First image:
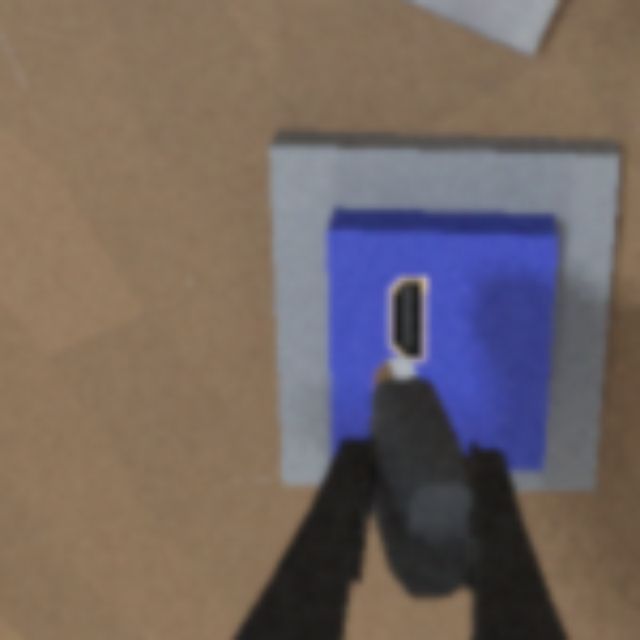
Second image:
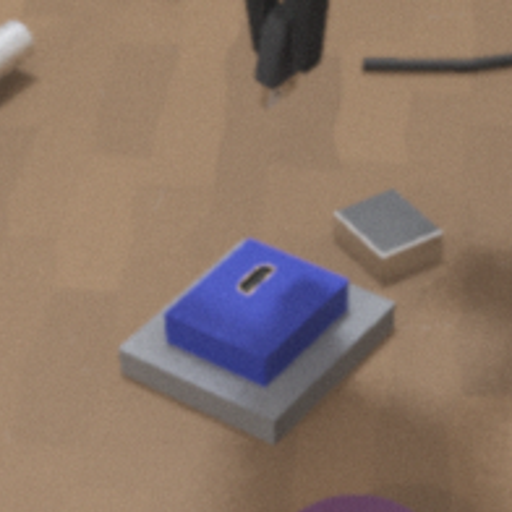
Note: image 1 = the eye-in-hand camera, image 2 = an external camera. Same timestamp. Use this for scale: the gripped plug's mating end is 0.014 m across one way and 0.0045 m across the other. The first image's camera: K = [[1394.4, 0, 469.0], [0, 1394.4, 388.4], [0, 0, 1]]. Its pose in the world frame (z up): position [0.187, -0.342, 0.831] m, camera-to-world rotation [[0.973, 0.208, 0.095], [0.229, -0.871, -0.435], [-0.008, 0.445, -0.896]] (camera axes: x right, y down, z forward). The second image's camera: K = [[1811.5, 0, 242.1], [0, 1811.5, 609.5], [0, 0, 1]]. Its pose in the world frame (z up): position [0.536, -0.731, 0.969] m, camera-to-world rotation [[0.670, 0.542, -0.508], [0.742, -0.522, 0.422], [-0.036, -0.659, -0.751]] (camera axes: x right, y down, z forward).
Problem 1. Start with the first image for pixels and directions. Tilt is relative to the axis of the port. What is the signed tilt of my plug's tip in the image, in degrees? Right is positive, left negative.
-13.1°
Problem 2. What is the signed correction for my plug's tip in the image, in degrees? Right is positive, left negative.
13.1°
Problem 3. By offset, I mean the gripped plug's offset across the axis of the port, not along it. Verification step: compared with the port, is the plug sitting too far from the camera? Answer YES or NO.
NO
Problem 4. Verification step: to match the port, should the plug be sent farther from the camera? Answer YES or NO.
YES
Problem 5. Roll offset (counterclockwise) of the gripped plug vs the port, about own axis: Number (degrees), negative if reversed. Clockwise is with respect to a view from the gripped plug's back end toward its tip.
-3.3
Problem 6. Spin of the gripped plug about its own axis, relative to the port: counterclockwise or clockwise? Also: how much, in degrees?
clockwise, 3.3°
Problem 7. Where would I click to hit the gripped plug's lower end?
(388, 406)
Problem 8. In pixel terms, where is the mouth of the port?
(407, 319)
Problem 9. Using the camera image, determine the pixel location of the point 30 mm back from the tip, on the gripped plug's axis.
(433, 532)
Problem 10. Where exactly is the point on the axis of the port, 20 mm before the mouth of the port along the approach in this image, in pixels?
(401, 369)
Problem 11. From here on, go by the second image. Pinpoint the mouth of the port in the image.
(255, 278)
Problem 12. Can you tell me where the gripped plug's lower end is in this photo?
(275, 95)
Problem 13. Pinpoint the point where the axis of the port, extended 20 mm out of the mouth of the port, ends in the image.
(253, 225)
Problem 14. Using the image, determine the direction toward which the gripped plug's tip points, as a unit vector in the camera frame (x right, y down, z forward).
[-0.14, 0.54, 0.83]
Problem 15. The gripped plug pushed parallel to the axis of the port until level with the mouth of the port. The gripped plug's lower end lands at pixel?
(280, 256)
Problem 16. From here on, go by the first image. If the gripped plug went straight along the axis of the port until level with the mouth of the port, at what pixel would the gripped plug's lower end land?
(409, 246)
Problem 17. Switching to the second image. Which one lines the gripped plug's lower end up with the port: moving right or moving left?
left
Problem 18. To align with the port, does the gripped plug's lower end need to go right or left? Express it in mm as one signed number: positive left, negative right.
8
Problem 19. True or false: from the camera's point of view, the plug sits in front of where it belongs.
False
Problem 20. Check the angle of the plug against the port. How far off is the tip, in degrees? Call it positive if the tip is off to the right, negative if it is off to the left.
-9.8°
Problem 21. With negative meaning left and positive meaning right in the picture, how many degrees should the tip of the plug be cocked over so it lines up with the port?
9.8°
